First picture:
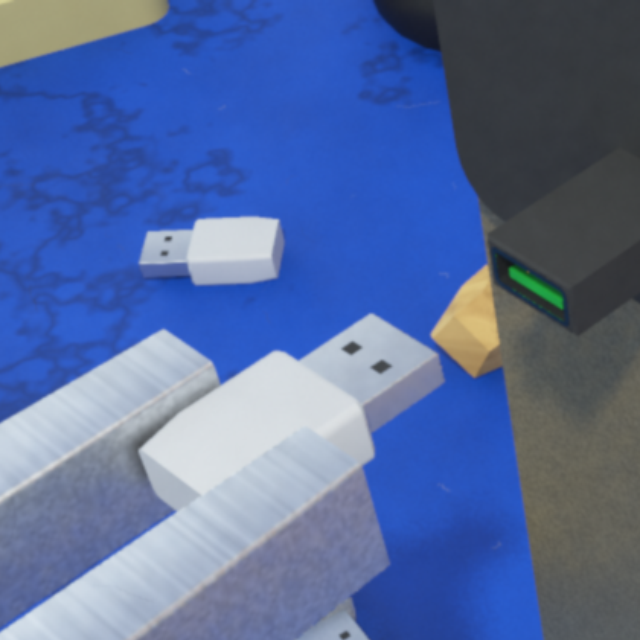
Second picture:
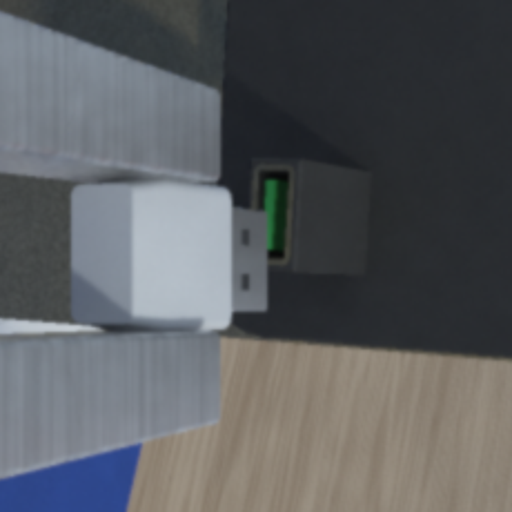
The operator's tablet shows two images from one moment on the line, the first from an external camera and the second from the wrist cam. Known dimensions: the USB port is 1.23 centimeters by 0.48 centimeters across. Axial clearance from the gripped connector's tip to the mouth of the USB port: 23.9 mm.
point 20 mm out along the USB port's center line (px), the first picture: (410, 368)
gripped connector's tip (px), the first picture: (408, 347)
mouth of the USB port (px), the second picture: (271, 214)
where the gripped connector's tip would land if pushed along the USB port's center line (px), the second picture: (333, 264)
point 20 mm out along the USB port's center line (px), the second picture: (198, 206)

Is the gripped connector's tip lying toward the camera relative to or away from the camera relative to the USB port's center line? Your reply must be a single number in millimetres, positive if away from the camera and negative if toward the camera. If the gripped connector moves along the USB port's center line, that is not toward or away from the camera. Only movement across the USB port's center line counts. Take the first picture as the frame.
-11.5
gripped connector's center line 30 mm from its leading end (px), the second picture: (112, 254)
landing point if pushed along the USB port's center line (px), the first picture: (558, 246)
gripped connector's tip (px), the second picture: (251, 261)
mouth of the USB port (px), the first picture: (530, 286)

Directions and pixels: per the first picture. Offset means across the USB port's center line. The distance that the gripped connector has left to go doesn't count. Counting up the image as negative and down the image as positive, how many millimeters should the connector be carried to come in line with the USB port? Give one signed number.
+2.1 mm

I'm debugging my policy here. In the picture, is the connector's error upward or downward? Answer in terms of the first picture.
Upward
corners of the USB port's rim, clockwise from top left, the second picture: (259, 169), (290, 170), (284, 260), (253, 258)
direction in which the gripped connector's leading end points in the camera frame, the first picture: [0.70, -0.56, 0.45]

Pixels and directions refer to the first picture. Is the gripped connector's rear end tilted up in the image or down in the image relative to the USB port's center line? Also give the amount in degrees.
0 degrees
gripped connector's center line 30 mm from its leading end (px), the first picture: (198, 489)
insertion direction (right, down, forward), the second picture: [0.35, 0.00, 0.94]

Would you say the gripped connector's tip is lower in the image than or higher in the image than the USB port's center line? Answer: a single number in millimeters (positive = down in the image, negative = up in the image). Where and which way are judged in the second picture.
6.2

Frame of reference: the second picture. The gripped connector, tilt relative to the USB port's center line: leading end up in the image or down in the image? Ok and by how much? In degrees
0 degrees

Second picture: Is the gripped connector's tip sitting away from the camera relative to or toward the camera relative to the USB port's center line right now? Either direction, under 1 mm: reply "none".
toward

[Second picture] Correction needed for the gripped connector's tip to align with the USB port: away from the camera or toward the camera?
away
